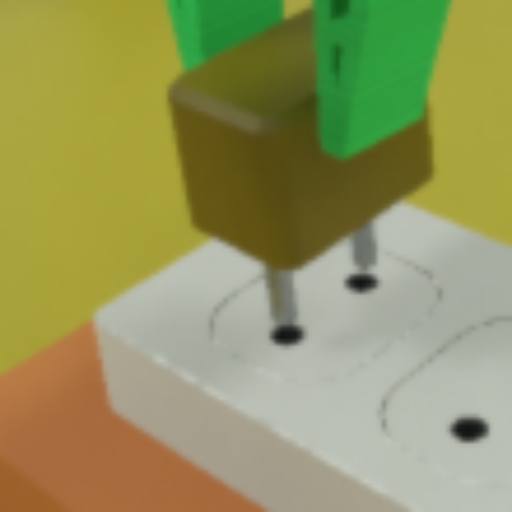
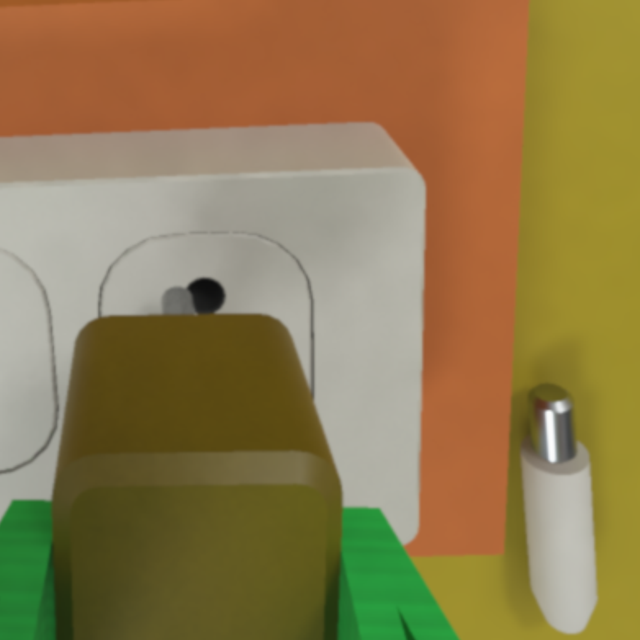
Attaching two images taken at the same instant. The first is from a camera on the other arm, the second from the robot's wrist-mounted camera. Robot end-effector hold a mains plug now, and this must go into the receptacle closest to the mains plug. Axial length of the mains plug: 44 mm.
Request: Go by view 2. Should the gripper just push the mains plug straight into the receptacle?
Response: Not yet. Swing the mains plug's tail end 2° to the far side, pivoting on its tip. Twist it 2° counterclockwise, as seen from its tail end. Shift the mains plug 4 mm right and 4 mm to the far side. Then slide it straight in.
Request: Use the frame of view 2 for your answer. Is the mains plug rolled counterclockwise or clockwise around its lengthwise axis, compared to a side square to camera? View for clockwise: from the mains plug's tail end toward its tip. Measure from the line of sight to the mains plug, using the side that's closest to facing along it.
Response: clockwise
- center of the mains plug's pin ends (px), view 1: (326, 290)
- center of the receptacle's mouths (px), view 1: (325, 308)
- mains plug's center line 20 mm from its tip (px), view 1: (312, 189)
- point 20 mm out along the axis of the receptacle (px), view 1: (318, 210)
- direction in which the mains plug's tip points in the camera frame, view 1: [0.11, 0.88, 0.47]
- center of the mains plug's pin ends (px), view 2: (177, 364)
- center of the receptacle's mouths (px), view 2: (207, 354)
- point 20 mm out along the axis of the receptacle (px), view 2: (214, 450)
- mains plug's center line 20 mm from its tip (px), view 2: (184, 463)
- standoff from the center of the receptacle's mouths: 8 mm
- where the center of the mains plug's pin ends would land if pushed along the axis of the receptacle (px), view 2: (176, 331)
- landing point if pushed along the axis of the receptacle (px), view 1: (328, 328)
